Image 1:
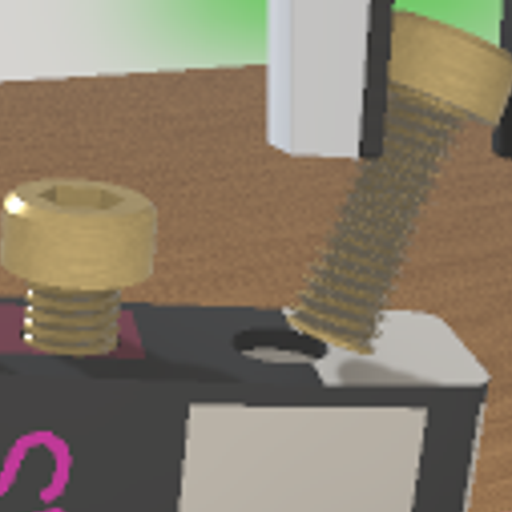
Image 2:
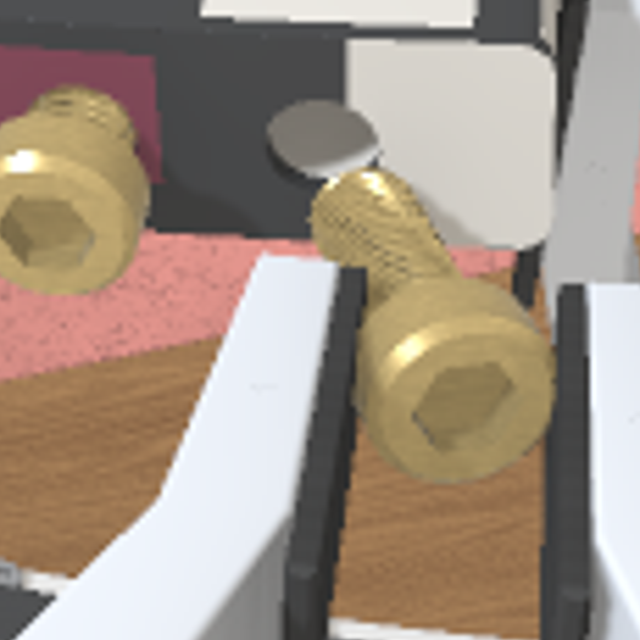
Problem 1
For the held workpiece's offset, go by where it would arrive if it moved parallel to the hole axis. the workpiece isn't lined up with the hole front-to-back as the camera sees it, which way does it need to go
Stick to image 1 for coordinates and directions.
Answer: back, away from the camera
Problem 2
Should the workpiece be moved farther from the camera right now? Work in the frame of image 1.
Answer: Yes
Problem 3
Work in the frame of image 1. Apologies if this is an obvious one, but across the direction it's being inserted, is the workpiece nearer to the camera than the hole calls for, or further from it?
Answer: nearer
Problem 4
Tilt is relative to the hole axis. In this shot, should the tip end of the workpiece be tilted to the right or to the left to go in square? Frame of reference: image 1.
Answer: It should be tilted to the right.
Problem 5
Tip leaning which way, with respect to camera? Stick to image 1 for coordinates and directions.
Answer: Toward the camera.
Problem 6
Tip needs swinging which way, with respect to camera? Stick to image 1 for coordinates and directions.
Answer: Away from the camera.
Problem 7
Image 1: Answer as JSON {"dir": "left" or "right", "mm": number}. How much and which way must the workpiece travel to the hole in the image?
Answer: {"dir": "left", "mm": 4}
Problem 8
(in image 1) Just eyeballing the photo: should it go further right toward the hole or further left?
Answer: It should go further left.
